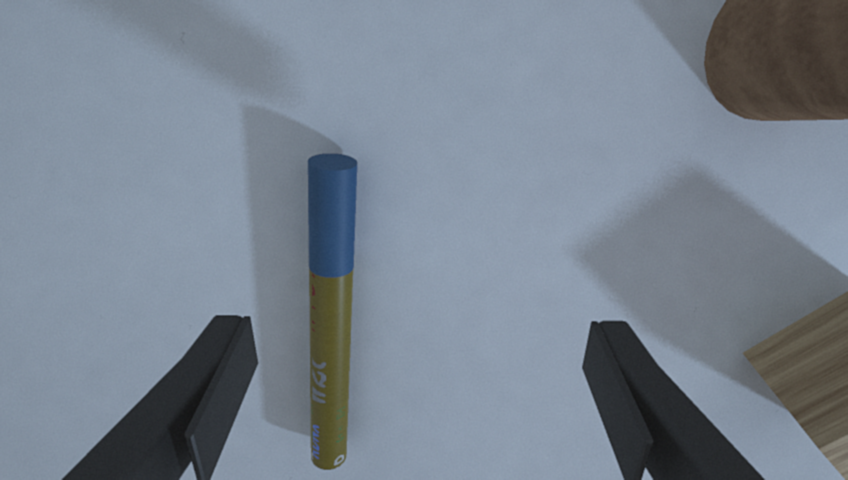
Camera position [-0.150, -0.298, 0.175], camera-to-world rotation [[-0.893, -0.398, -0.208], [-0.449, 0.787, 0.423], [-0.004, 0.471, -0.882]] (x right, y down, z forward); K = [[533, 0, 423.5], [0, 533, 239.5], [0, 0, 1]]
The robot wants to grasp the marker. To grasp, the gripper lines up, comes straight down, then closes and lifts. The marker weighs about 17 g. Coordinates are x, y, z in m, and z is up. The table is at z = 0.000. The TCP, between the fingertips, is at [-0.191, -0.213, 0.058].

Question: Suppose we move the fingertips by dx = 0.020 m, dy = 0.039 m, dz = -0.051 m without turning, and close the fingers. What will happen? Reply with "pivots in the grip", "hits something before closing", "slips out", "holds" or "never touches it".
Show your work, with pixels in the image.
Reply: Open fingertips: [210, 308] and [448, 312]
Their height above the table: 0.007 m
Way in: clear.
The fingers overlap it by 0.009 m from their tips.
Width at the pads: 0.016 m
Once gripped, the pads press on it head-on.
Weight: about 17 g
Center of mass: [330, 330], 0.009 m horizontally from the middle of where it's gripped
The pads can hold that.
Answer: holds

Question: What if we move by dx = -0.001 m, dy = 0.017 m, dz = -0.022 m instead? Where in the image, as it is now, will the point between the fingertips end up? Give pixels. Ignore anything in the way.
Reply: [402, 335]
